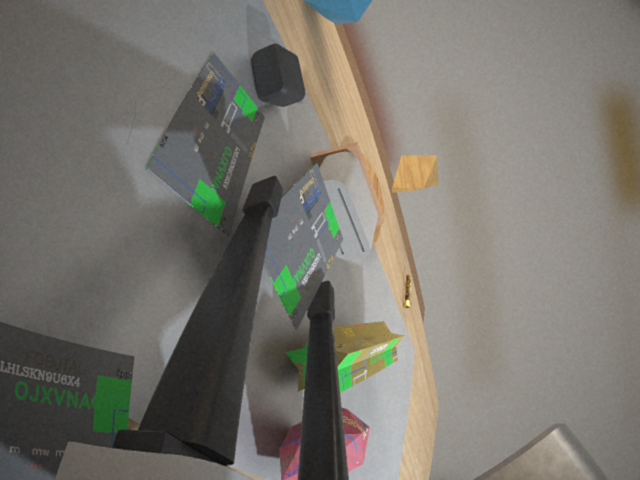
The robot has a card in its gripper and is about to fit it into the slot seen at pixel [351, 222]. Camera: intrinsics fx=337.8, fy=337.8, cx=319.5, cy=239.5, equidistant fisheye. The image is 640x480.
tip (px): (330, 202)
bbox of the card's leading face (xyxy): [316, 165, 342, 237]
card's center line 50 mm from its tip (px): (302, 242)
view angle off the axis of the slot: 38.9 degrees
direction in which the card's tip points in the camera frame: [0.31, -0.50, 0.81]
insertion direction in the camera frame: [0.26, -0.64, 0.72]
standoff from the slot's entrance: 8 mm
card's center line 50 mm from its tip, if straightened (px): (308, 255)
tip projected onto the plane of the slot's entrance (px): (333, 195)
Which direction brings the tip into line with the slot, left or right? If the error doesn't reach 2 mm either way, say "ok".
right
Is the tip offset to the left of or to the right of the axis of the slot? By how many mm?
left, 17 mm
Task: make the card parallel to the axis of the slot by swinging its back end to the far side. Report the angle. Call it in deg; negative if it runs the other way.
+8.1
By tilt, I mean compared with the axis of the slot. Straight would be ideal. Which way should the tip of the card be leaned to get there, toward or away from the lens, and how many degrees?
Toward the lens, 8.1°
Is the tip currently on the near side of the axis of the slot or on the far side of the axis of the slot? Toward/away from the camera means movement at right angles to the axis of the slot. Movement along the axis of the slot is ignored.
near side
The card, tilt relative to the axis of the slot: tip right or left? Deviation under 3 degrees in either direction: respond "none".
right
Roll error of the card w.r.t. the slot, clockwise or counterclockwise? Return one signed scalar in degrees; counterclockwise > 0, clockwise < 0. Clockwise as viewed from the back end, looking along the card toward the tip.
0.0
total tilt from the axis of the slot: 9.7 degrees
